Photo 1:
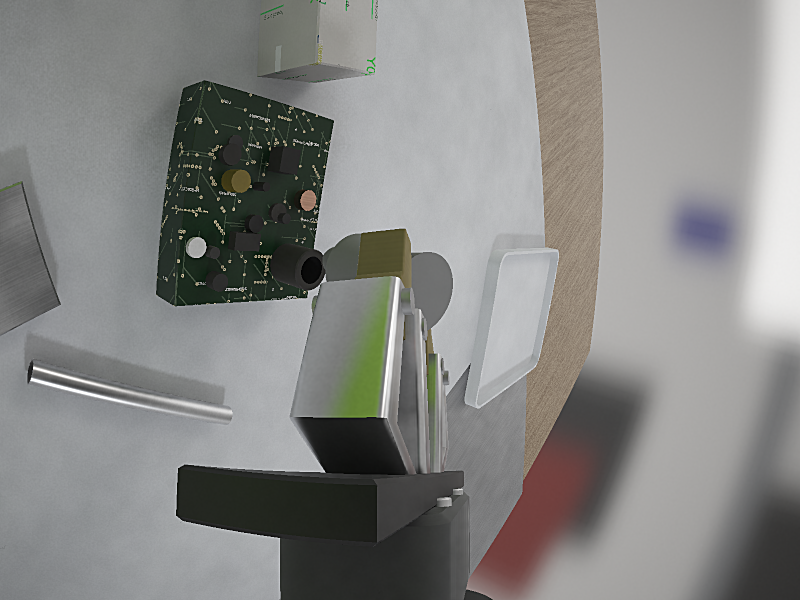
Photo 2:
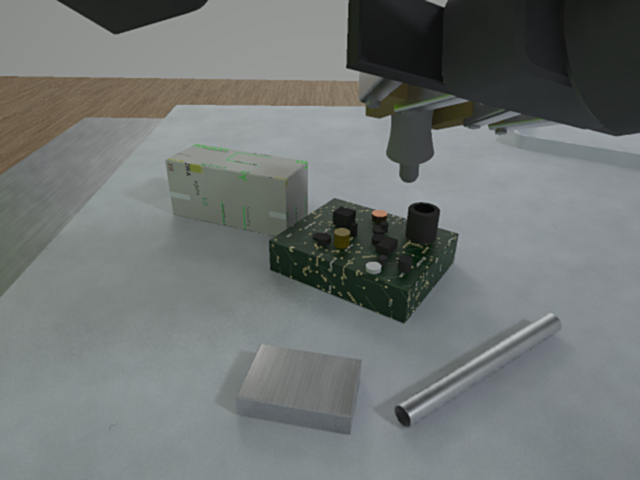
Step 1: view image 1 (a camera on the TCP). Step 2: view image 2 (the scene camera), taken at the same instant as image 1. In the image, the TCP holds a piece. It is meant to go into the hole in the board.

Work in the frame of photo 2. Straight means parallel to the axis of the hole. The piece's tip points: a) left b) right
b
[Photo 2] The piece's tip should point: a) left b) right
a
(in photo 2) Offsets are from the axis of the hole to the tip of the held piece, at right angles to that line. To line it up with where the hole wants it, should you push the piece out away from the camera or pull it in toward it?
Push out
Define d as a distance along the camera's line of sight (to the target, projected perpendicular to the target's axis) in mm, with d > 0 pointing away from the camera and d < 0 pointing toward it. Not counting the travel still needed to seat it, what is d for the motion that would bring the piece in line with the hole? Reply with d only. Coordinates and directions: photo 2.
4.0
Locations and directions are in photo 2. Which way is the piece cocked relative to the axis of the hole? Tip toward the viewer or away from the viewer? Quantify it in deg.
away, 13°
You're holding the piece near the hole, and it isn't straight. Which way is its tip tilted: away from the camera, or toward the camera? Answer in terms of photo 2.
away
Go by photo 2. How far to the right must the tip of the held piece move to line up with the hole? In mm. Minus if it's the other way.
+8.4
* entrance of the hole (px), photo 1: (311, 270)
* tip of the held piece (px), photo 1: (331, 259)
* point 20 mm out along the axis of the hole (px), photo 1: (353, 282)
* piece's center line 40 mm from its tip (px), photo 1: (417, 291)
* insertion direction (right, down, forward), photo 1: [-0.79, -0.23, 0.57]
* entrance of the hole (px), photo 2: (424, 208)
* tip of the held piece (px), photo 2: (408, 178)
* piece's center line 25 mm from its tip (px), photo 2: (410, 127)
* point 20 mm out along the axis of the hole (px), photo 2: (429, 167)
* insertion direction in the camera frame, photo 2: [-0.01, 0.87, 0.50]
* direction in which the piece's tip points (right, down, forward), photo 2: [0.08, 0.75, 0.66]
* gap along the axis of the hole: 15.6 mm
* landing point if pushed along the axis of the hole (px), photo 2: (405, 210)
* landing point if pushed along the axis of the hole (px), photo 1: (299, 251)
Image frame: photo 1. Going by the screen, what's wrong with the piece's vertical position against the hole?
It's high
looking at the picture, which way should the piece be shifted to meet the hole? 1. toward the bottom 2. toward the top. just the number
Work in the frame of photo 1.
1
